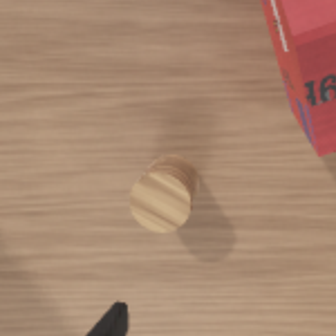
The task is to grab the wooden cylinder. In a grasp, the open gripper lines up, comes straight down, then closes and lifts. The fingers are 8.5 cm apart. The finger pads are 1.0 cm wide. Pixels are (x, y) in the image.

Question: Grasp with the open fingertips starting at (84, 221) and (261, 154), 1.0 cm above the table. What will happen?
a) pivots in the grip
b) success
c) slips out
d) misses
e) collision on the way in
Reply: b
